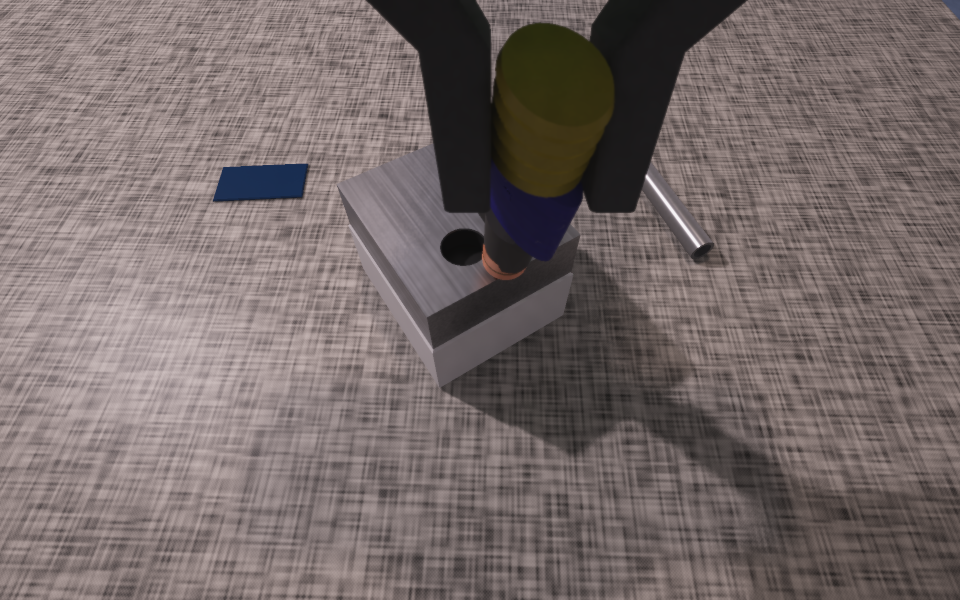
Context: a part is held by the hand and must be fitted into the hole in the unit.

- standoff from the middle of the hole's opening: 1.9 mm
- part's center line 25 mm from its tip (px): (518, 210)
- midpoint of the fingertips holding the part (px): (535, 184)
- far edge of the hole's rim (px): (464, 229)
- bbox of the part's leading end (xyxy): [483, 238, 526, 279]
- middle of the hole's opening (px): (464, 246)

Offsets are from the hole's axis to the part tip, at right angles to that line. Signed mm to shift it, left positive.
9.6 mm
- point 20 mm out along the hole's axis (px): (460, 185)
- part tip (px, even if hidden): (504, 258)

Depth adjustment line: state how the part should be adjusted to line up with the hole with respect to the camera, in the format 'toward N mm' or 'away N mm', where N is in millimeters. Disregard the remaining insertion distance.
away 5.1 mm

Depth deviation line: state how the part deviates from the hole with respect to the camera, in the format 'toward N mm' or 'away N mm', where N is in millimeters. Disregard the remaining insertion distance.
toward 5.1 mm
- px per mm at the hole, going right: 4.2

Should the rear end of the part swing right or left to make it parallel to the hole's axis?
left

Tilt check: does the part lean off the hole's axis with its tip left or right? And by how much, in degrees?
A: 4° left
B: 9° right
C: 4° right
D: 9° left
A
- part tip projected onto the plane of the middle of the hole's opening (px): (504, 263)

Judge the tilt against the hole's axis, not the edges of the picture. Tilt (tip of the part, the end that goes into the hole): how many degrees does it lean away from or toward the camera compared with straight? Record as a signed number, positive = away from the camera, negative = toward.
16°

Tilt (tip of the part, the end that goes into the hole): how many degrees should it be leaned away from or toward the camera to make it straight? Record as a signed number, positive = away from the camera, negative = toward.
-16°
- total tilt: 17°
